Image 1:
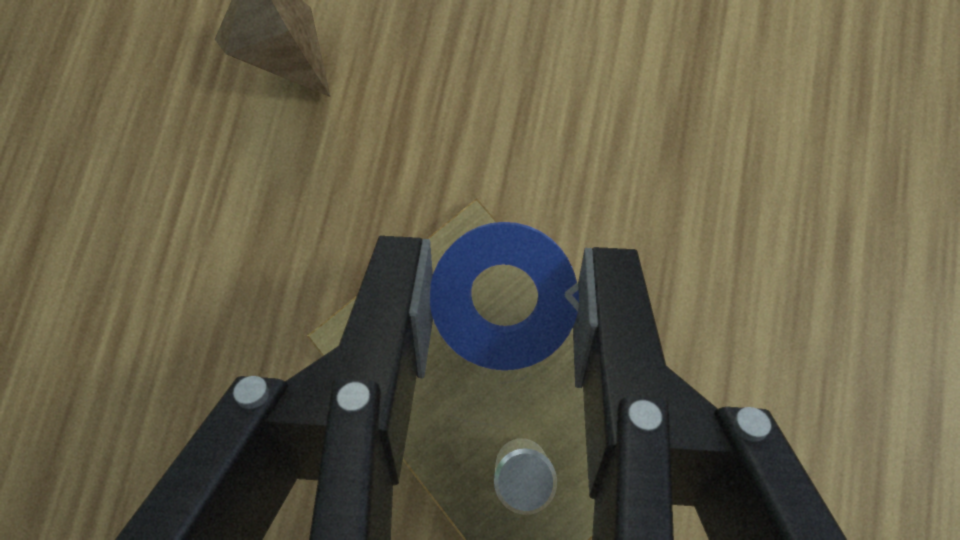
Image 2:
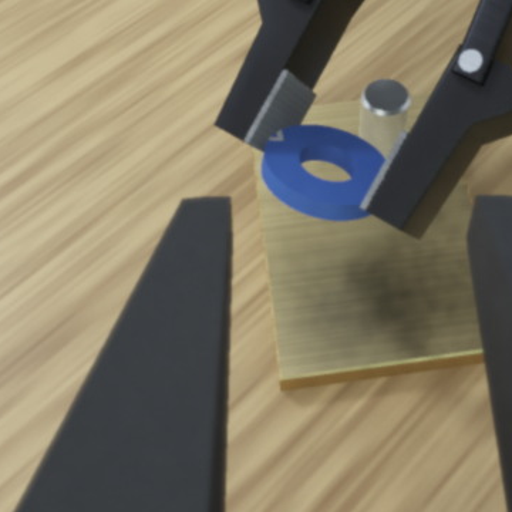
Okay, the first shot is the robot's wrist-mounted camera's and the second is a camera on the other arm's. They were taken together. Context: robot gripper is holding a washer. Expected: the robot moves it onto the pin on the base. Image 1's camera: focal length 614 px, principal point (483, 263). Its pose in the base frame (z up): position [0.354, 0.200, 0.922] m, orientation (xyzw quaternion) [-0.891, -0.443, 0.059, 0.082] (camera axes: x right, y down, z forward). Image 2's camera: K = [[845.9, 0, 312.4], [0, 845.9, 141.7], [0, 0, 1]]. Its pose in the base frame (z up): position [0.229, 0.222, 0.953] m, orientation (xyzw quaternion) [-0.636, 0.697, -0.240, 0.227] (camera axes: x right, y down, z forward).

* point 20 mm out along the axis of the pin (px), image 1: (529, 499)
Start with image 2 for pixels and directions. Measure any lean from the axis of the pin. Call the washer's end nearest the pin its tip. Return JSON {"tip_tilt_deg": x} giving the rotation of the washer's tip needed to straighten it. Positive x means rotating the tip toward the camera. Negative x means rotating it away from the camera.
{"tip_tilt_deg": -17}
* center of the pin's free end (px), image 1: (525, 481)
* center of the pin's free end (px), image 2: (386, 94)
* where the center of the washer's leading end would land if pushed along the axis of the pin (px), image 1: (504, 300)
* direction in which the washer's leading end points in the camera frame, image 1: [0.08, -0.17, 0.98]
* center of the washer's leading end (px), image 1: (504, 293)
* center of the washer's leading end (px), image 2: (323, 179)
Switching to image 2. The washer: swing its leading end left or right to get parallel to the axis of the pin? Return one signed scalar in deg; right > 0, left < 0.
12
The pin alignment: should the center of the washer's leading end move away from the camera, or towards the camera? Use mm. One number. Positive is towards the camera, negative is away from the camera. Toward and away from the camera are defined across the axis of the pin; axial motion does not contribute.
-34.6
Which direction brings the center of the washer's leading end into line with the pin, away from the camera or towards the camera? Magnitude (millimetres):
away, 34.6 mm
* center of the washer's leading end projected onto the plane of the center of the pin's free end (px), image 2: (323, 203)
